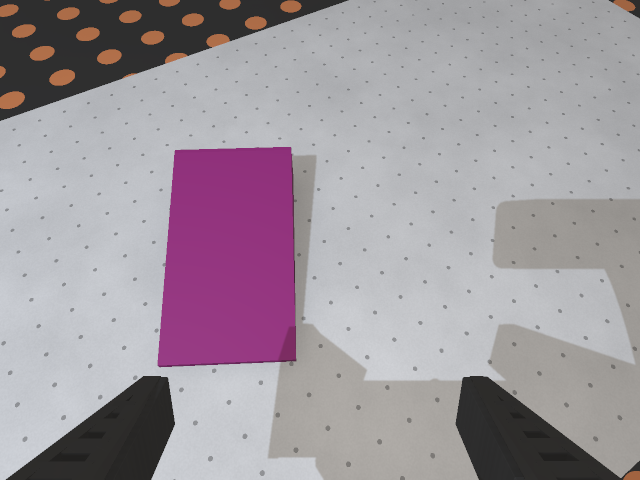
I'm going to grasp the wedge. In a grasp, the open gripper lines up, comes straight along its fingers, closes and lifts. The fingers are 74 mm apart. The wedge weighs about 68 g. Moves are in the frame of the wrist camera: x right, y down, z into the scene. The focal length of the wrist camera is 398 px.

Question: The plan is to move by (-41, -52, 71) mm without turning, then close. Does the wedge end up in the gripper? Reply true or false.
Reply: false
